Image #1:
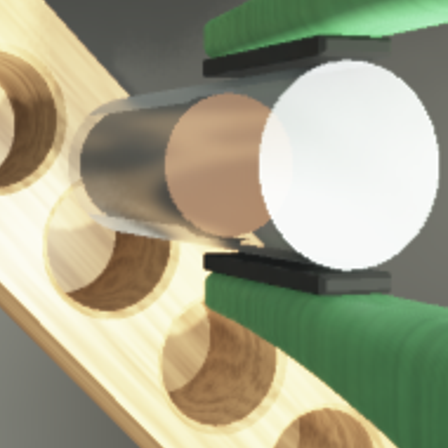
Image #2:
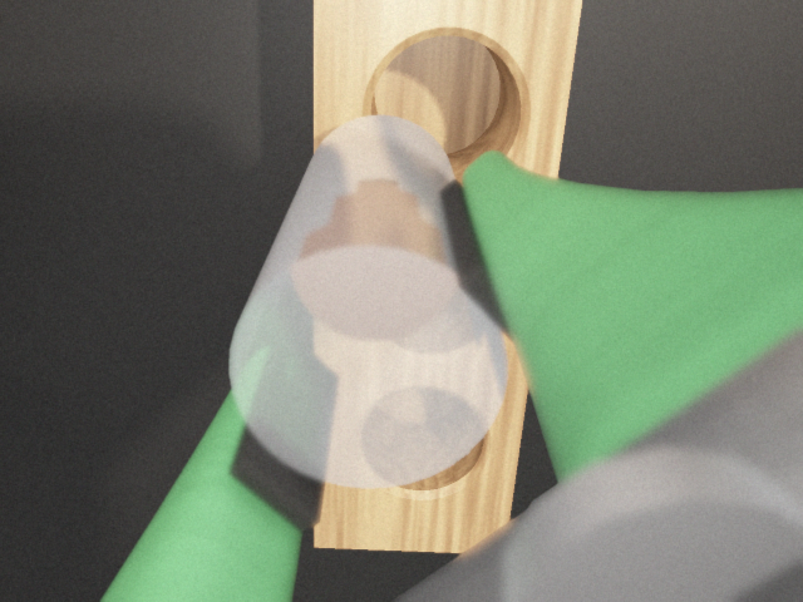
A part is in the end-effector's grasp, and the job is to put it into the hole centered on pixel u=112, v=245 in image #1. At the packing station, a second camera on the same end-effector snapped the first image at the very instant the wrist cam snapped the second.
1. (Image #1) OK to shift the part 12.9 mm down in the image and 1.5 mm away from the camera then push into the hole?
Yes. It's already straight, so go ahead.
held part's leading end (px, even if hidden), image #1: (128,165)
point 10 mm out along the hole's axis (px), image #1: (139,250)
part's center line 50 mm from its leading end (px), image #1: (333,165)
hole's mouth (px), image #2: (446,116)
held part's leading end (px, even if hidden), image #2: (380,188)
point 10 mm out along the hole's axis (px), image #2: (451,130)
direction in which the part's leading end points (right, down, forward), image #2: [0.01, -0.41, 0.91]
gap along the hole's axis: 6.3 mm
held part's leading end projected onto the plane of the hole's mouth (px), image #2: (380,177)
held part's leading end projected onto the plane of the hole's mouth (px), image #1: (112,165)
